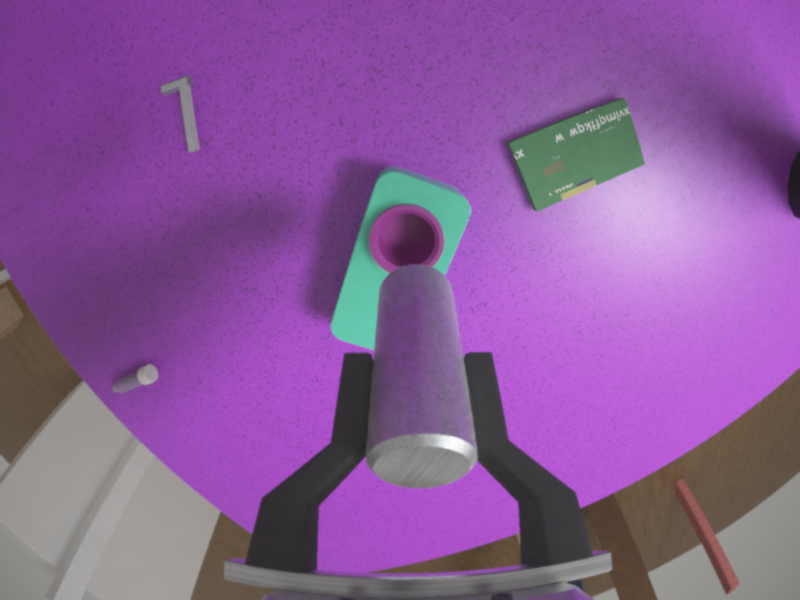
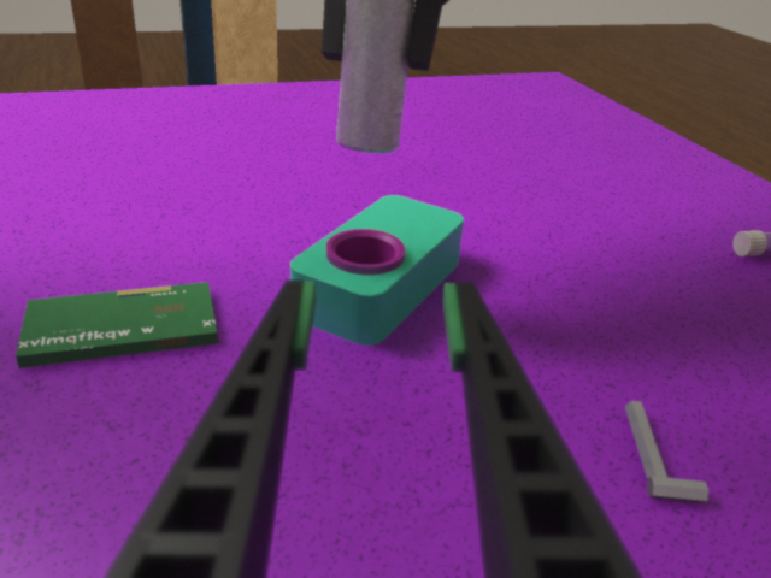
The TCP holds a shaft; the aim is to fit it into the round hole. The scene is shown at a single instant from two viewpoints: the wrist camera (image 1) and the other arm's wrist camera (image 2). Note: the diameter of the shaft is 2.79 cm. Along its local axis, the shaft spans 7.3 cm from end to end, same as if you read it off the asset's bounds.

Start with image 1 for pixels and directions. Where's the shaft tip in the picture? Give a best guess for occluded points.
(415, 292)
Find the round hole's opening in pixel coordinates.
(406, 242)
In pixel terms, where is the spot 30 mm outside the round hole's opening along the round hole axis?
(407, 263)
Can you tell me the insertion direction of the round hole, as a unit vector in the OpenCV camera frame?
[0.00, -0.44, 0.90]
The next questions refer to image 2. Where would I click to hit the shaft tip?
(367, 147)
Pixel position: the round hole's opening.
(365, 246)
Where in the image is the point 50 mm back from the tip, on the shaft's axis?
(378, 27)
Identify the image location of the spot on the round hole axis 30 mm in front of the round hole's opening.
(368, 187)
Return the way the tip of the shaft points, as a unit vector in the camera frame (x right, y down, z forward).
[-0.10, 0.93, 0.35]
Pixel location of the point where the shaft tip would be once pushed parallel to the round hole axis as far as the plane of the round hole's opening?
(362, 240)
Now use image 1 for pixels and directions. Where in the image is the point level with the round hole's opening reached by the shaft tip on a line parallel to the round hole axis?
(411, 252)
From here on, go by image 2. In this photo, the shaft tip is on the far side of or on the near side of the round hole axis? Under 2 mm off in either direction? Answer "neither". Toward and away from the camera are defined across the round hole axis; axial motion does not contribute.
far side
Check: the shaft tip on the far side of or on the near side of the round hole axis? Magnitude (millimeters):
far side, 6 mm
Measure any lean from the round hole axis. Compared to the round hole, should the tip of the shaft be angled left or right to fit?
Right.
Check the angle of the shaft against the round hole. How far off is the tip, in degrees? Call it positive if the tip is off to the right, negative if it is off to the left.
-2°
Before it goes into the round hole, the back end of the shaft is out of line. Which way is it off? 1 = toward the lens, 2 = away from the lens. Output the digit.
2
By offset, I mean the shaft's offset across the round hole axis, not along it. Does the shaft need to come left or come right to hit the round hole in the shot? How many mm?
Right, 2 mm
